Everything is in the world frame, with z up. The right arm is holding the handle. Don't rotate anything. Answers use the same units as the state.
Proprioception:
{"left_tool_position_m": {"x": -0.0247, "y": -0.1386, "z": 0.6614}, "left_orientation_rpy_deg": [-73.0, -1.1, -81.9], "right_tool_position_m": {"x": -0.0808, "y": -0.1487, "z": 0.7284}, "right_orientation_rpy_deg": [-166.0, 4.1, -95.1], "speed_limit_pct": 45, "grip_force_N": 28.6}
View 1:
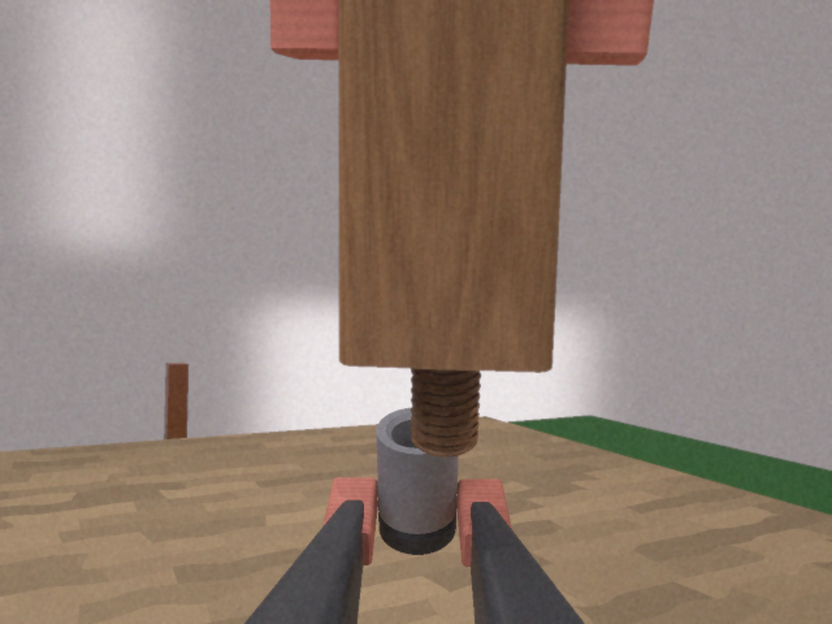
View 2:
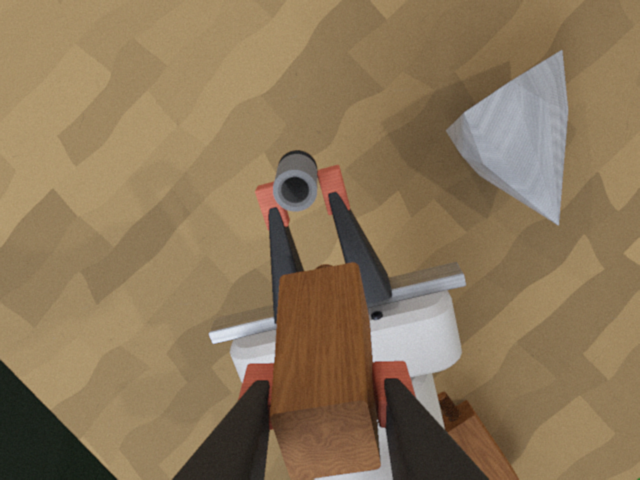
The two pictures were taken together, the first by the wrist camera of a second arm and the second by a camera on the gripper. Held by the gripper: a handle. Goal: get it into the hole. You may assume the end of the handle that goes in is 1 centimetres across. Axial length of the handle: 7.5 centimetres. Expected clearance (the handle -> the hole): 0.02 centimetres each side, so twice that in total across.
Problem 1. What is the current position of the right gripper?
{"x": -0.0808, "y": -0.1487, "z": 0.7284}

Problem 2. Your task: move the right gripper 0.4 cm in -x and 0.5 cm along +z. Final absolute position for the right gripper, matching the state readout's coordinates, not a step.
{"x": -0.0848, "y": -0.1487, "z": 0.7334}
